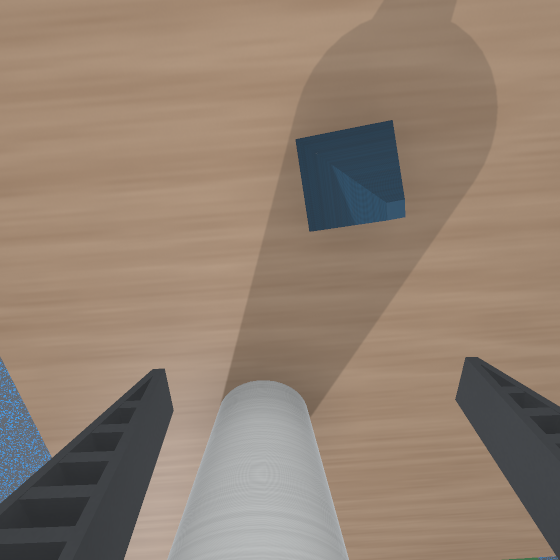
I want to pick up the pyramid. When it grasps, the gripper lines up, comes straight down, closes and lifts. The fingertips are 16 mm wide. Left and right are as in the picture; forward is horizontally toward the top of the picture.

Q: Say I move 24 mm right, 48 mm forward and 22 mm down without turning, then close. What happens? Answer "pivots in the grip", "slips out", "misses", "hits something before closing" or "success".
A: success

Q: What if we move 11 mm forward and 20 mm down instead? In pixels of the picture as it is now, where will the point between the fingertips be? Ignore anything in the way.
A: [309, 317]

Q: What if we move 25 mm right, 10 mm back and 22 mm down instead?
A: [374, 363]
